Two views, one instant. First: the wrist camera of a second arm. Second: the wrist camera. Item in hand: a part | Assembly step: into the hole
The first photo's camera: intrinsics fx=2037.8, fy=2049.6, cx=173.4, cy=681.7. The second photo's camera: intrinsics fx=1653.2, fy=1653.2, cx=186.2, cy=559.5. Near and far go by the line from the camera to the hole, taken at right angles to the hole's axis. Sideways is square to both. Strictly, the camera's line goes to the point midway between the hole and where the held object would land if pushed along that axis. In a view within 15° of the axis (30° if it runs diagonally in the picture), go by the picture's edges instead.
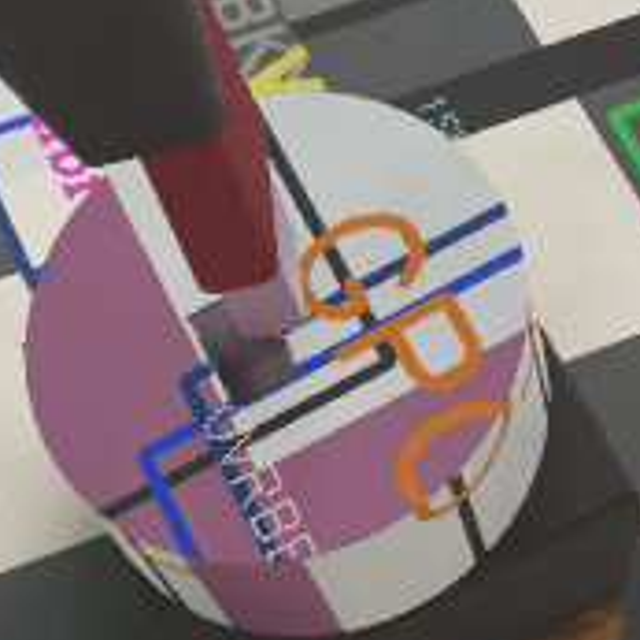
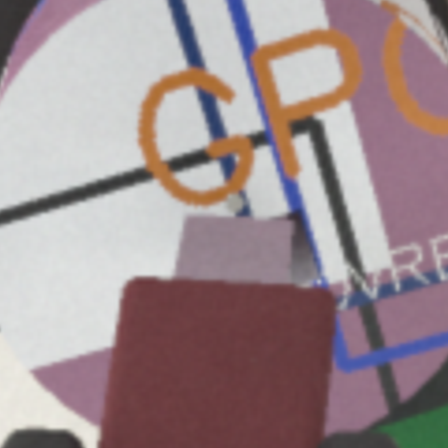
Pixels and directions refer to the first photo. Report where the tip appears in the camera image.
(271, 290)
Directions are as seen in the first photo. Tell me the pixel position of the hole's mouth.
(243, 344)
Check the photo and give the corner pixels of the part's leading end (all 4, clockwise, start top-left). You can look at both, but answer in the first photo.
(238, 255), (296, 242), (305, 326), (246, 339)
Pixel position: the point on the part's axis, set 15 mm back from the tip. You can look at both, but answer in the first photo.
(235, 212)
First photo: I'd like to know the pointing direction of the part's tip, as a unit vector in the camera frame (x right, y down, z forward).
[0.28, 0.35, 0.89]
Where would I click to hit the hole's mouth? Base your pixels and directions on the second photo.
(254, 262)
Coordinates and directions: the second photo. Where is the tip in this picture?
(238, 246)
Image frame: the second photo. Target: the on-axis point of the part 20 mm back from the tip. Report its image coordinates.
(226, 336)
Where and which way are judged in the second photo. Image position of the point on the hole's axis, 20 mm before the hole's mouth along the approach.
(258, 346)
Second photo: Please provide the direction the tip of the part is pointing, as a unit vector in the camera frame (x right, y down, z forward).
[0.08, -0.58, 0.81]
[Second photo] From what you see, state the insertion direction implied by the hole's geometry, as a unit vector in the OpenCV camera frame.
[0.01, -0.56, 0.83]
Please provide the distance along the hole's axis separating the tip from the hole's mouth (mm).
7
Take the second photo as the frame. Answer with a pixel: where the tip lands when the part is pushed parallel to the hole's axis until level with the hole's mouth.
(237, 219)
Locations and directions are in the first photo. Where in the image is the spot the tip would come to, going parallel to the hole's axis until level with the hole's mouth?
(285, 319)
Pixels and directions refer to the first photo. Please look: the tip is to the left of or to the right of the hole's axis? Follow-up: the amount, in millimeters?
5 mm right
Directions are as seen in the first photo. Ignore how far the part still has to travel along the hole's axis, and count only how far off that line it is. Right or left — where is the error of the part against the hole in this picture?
Right
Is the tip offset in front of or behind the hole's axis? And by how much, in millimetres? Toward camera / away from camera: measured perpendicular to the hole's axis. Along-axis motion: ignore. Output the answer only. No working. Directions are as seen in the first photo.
0 mm
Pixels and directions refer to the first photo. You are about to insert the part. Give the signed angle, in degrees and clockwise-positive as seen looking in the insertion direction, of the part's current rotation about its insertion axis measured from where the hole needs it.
+19°
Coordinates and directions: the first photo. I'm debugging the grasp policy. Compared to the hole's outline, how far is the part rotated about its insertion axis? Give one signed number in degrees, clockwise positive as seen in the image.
19°
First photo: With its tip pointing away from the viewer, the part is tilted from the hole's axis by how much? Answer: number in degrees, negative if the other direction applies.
-4
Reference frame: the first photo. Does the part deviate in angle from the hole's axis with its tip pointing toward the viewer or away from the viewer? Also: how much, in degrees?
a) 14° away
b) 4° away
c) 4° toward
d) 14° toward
c
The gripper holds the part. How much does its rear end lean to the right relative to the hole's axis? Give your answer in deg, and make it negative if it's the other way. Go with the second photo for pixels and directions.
-4
